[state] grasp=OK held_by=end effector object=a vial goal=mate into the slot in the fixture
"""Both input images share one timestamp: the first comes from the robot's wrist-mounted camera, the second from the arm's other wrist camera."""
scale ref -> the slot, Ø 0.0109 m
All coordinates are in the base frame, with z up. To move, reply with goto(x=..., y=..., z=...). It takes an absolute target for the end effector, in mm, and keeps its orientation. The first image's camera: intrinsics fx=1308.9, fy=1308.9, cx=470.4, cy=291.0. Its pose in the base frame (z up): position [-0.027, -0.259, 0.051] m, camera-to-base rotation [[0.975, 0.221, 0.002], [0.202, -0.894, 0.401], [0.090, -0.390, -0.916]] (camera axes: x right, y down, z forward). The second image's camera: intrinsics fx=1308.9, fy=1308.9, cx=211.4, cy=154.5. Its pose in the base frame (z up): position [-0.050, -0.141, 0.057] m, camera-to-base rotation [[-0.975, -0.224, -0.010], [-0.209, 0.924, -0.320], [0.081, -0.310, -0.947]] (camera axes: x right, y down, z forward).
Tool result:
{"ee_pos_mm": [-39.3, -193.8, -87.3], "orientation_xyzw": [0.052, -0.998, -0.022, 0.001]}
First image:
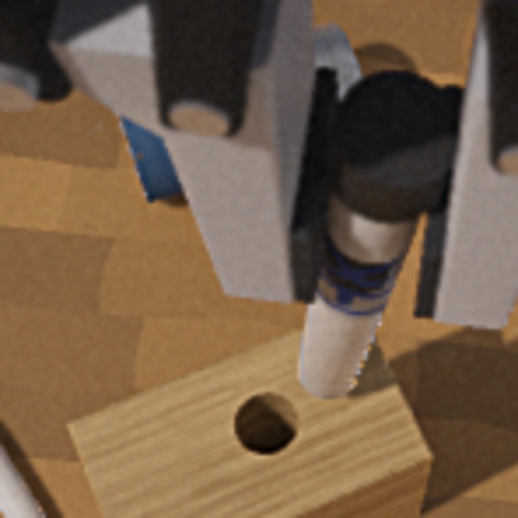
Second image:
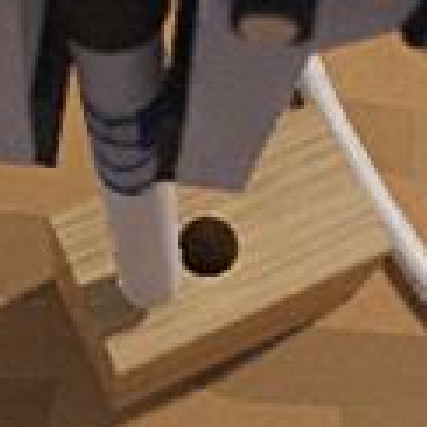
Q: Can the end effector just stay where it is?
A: goto(x=-39.3, y=-193.8, z=-87.3)
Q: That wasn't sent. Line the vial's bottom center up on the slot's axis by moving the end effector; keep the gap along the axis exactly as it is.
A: goto(x=-47.5, y=-203.2, z=-87.3)
